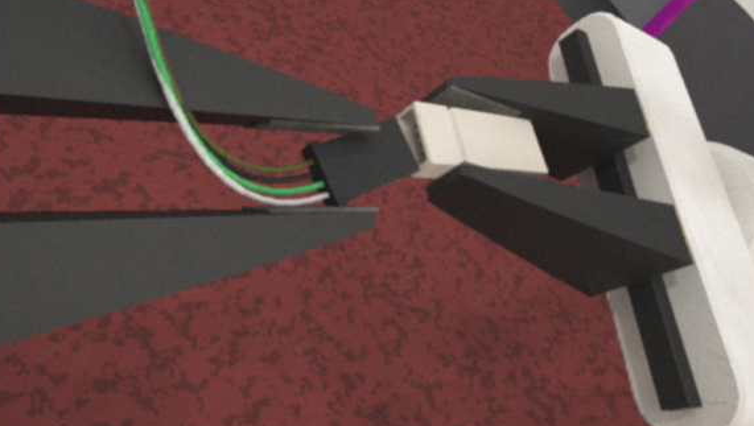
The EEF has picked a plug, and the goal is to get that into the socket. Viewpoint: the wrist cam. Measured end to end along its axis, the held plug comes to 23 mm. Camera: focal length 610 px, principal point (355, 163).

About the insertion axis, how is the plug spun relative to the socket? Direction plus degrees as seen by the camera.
CW 7.4°

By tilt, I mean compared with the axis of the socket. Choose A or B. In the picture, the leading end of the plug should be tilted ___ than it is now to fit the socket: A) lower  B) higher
A

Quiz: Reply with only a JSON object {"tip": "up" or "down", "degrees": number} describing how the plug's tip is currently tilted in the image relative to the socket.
{"tip": "up", "degrees": 21.9}

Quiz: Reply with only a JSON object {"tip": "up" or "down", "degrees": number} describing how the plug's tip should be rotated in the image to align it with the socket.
{"tip": "down", "degrees": 21.9}

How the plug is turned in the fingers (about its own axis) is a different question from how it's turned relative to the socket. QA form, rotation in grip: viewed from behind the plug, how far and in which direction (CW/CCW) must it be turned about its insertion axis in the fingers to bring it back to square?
16.2° CW

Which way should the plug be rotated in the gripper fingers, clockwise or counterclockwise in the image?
Clockwise

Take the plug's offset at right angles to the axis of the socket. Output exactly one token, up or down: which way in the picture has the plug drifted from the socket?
down

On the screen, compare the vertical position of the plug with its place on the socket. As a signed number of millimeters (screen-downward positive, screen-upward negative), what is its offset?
+2 mm

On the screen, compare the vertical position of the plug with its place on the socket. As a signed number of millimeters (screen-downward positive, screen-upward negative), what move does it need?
-2 mm
